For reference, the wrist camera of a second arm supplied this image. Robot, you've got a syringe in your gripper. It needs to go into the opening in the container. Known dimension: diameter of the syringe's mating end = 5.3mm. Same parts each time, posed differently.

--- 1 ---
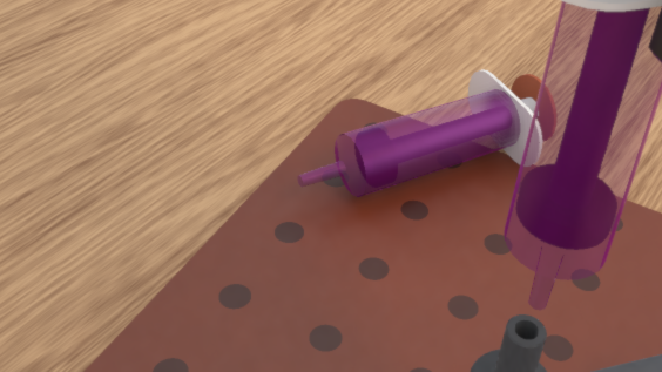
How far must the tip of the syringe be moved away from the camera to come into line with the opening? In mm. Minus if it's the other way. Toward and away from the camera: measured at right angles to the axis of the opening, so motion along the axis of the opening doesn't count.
1.8
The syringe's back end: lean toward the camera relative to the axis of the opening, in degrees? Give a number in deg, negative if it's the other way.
-3
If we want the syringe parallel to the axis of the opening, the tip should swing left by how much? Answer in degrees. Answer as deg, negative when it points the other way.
0
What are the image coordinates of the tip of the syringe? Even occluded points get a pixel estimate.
(537, 303)
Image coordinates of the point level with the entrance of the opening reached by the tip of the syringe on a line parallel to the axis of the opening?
(528, 336)
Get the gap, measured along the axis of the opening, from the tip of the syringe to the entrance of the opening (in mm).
11.9

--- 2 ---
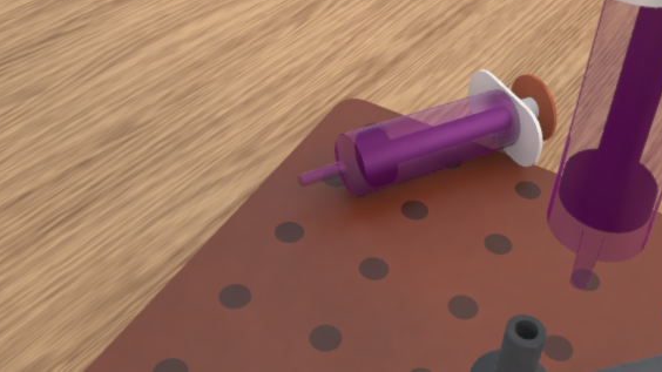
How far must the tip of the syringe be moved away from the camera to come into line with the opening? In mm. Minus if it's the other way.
-8.0
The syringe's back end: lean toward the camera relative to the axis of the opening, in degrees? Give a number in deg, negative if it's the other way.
0
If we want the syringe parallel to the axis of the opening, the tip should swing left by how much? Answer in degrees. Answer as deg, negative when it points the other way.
0
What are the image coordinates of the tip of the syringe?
(578, 282)
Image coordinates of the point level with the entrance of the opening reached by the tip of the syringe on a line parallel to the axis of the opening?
(567, 317)
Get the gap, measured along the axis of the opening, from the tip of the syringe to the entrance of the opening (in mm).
12.8
